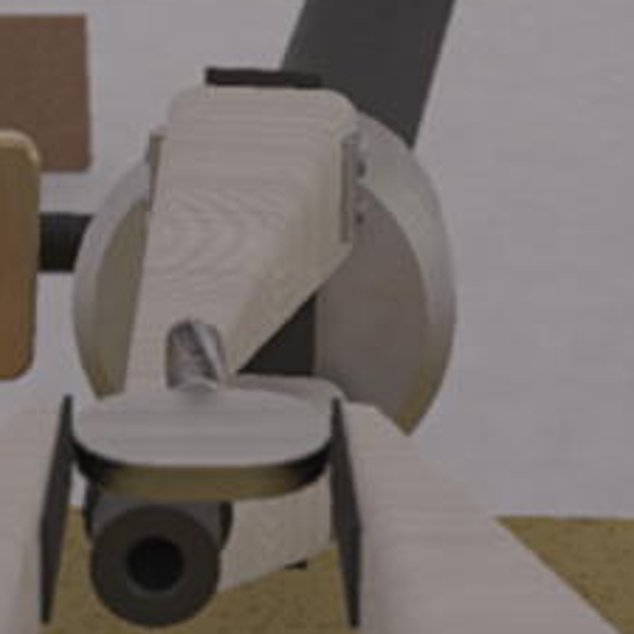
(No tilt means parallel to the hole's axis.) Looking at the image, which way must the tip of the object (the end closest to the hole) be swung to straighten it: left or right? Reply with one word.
right
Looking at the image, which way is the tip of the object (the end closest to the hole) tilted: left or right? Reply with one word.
left
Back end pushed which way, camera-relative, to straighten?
Toward the camera.
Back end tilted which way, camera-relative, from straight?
Away from the camera.
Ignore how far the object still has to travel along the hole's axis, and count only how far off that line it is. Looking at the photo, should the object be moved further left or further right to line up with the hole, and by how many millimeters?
Further left, 3.0 mm
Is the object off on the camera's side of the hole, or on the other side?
the camera's side
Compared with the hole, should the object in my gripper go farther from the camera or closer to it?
It should go farther from the camera.
